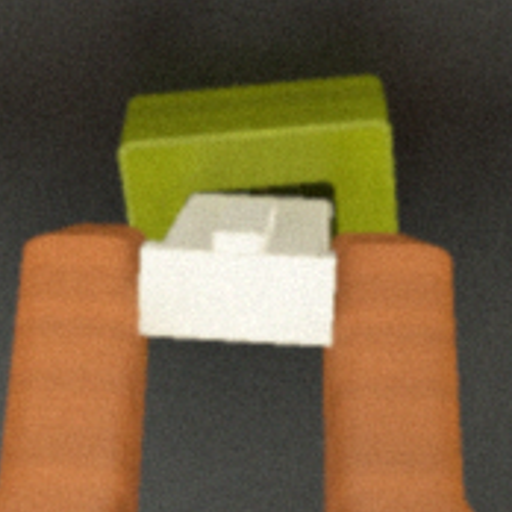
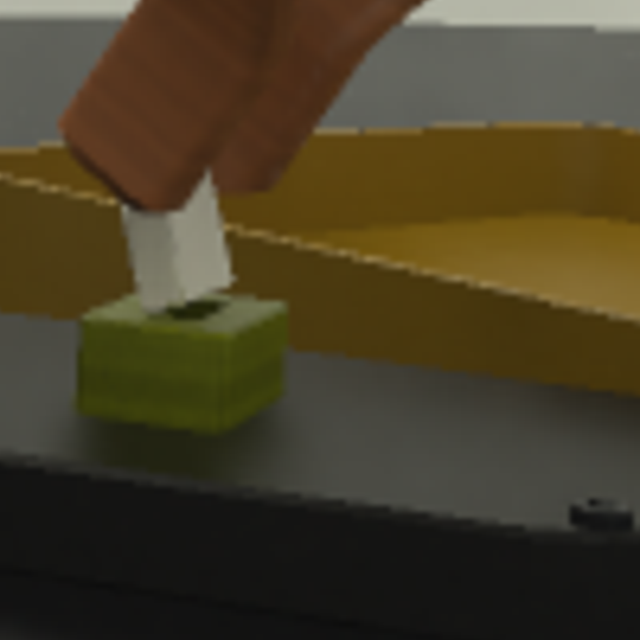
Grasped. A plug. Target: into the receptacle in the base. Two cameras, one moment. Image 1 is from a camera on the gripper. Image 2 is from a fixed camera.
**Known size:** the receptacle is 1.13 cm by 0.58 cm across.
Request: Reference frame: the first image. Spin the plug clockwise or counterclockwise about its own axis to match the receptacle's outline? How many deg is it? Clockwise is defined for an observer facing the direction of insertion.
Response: 8° counterclockwise
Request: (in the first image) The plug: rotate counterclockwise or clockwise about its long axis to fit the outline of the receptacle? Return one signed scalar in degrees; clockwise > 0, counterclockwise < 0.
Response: -8
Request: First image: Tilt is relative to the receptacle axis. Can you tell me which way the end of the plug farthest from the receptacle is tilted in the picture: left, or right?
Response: Left
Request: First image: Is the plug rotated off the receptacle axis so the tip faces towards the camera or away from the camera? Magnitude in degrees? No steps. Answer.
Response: 16° away
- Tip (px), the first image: [259, 229]
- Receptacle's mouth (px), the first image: [262, 220]
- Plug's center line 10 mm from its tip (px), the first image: [248, 259]
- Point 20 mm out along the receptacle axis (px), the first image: [262, 366]
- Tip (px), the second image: [188, 297]
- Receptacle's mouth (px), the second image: [187, 309]
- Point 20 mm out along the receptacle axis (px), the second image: [202, 97]
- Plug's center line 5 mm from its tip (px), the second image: [177, 245]
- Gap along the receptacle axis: 0.11 cm
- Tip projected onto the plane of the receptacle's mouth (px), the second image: [187, 309]
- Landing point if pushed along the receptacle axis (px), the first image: [259, 222]
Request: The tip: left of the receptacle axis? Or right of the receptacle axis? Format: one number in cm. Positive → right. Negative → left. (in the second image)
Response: 0.00
